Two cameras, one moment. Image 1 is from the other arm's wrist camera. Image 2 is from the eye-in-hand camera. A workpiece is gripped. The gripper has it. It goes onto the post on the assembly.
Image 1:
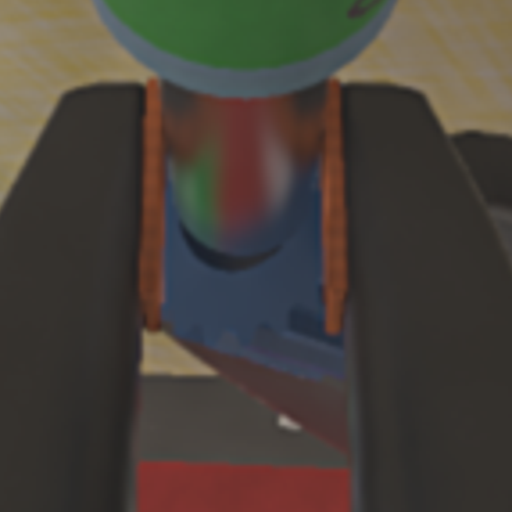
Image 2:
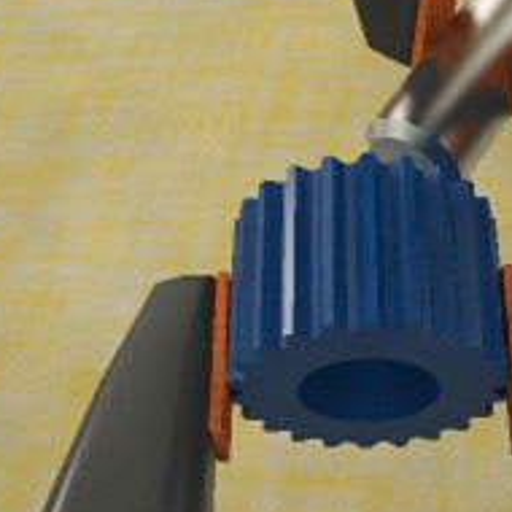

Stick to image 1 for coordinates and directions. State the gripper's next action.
Swing the workpiece's back end 33° left, pivoting on its leading end. Move the workpiece 2 mm towards the camera. Then guide it straight on.
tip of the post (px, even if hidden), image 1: [242, 190]
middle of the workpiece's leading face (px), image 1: [240, 196]
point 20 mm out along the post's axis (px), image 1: [242, 251]
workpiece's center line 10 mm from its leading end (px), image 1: [298, 222]
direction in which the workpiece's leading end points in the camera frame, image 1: [-0.55, -0.34, -0.76]
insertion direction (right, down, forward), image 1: [0.00, -0.40, -0.92]
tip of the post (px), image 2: [406, 168]
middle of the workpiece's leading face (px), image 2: [364, 231]
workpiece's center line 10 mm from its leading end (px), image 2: [366, 315]
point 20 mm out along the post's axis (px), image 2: [300, 310]
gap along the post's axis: 8 mm
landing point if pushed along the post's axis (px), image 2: [404, 178]
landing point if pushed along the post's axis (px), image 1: [240, 169]
